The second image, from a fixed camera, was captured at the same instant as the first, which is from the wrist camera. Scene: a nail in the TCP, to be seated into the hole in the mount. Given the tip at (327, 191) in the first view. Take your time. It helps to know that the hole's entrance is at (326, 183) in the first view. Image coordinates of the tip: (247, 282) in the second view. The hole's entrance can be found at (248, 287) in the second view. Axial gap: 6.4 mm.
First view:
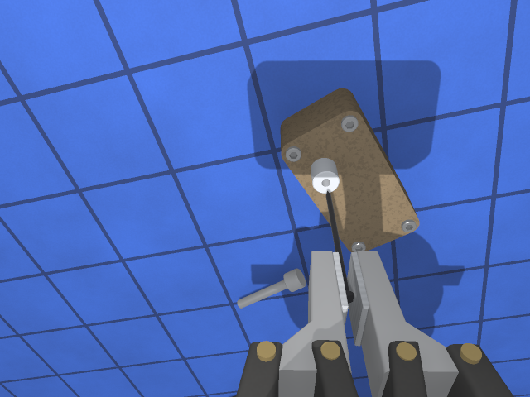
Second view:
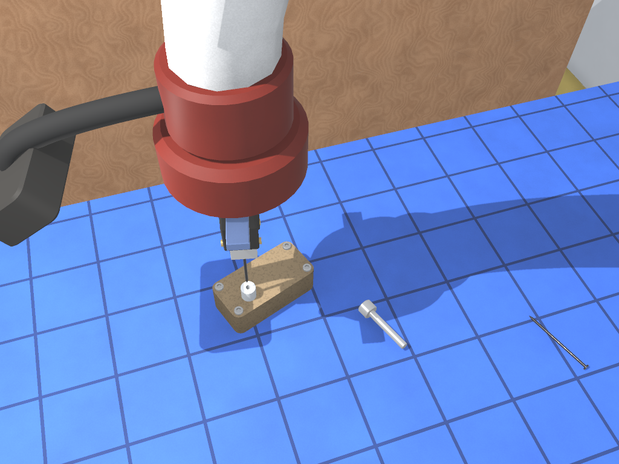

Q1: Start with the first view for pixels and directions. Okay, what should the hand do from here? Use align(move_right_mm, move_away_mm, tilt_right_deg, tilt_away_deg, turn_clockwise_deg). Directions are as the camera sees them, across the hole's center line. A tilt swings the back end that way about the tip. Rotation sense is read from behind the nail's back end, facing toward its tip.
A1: align(0.0, 0.4, 0, 0, 0)
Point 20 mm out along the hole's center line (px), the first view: (331, 212)
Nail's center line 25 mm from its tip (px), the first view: (334, 231)
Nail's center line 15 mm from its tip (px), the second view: (245, 271)
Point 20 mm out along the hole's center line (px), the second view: (246, 272)
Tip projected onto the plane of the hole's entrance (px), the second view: (247, 287)
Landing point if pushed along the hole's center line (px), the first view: (325, 182)
